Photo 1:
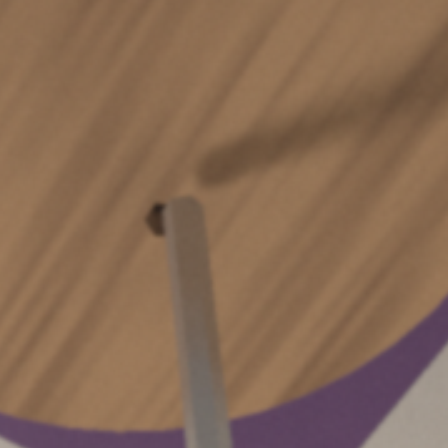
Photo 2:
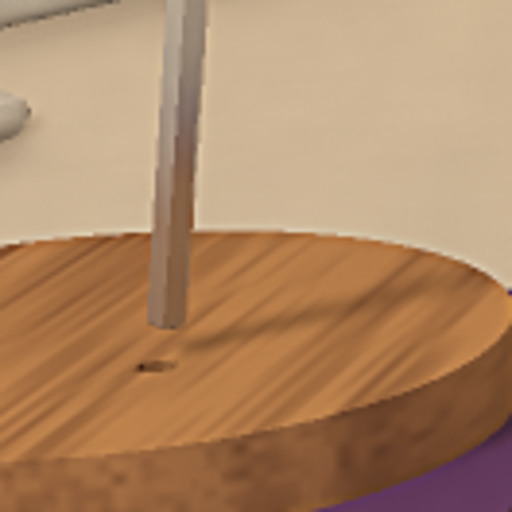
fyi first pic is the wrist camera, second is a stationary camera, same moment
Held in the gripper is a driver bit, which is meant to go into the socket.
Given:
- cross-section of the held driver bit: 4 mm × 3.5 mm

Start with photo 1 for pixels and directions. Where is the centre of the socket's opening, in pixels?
[165, 219]
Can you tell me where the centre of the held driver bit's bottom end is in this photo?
[182, 207]
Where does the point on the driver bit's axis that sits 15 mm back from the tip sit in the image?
[195, 325]
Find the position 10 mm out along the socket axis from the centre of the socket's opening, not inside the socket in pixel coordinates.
[164, 271]
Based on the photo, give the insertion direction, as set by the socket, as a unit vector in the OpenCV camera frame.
[0.00, -0.65, 0.76]
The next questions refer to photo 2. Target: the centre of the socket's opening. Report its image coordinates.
[156, 366]
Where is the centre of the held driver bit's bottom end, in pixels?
[166, 321]
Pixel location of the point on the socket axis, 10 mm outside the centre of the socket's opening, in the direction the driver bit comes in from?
[148, 259]
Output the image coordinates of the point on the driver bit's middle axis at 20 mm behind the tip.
[179, 128]
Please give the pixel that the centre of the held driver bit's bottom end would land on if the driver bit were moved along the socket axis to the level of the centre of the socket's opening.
[169, 355]
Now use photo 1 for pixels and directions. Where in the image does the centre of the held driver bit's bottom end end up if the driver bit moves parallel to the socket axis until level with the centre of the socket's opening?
[182, 190]
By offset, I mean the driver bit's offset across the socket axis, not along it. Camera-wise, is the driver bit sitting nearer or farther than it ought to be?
nearer
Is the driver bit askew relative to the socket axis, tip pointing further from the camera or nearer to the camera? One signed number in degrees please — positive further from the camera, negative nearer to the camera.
-17
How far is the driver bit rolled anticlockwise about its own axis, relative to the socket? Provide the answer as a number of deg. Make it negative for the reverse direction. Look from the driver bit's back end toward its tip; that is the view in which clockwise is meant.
11
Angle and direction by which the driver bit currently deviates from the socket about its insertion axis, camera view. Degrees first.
11° counterclockwise
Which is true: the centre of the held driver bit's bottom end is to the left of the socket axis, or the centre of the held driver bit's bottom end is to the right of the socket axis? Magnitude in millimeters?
Right, 1.7 mm
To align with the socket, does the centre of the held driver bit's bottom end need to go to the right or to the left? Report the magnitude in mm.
Left, 1.7 mm
